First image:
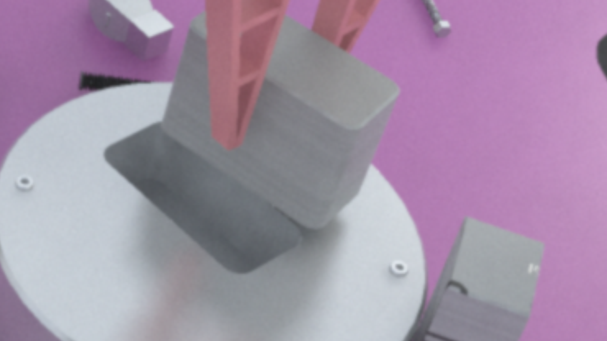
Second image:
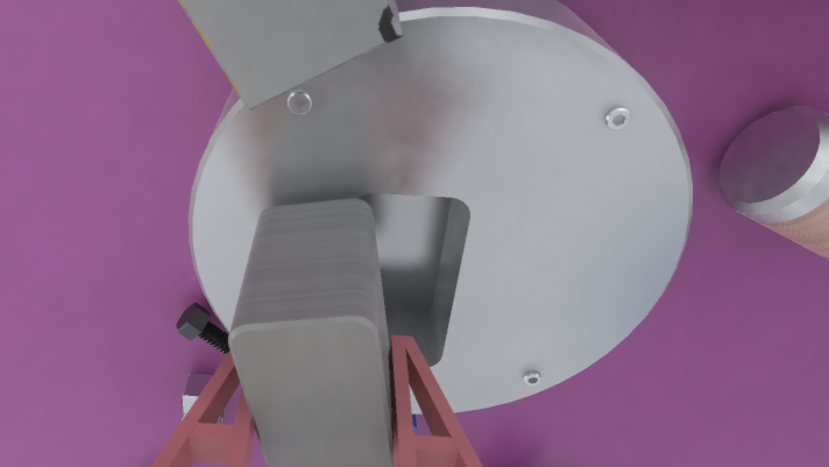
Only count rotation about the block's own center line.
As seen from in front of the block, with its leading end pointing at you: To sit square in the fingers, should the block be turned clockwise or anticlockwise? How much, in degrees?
anticlockwise, 10 deg
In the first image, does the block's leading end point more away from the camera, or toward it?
away
